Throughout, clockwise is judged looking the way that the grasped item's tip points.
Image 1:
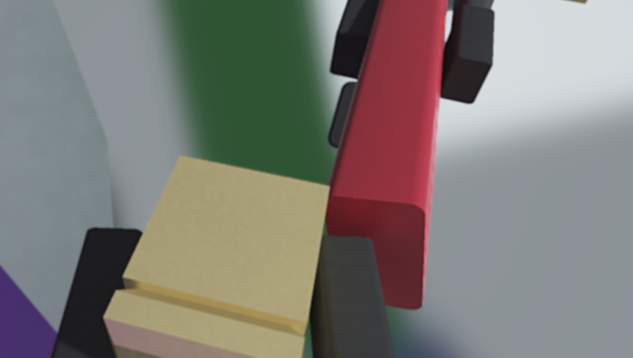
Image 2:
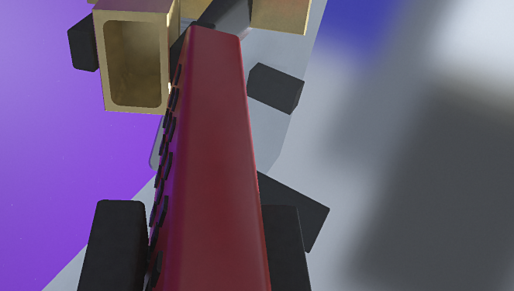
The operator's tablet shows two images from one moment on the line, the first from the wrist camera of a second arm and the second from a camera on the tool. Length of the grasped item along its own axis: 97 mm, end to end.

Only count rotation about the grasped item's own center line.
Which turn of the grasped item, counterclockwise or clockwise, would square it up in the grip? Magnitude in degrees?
counterclockwise, 14°
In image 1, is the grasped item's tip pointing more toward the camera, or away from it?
toward
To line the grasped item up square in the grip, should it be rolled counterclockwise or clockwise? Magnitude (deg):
counterclockwise, 14°
